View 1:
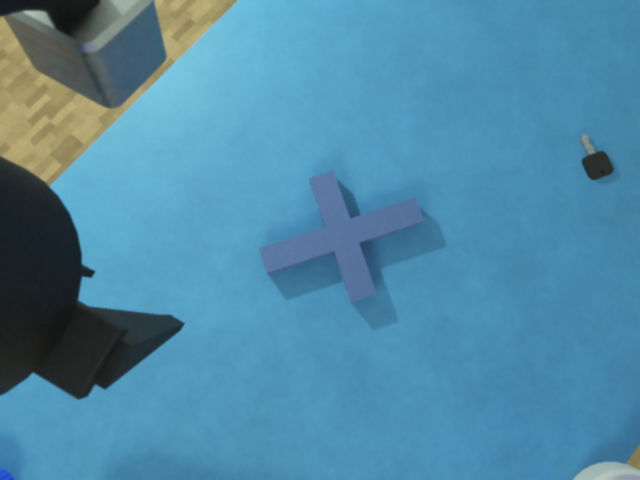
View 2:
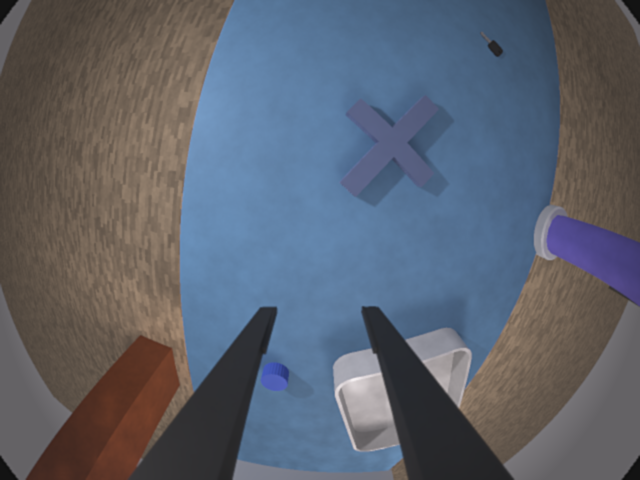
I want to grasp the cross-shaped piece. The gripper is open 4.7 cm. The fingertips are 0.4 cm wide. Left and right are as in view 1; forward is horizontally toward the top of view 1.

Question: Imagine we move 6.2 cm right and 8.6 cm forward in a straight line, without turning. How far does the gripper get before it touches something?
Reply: All the way
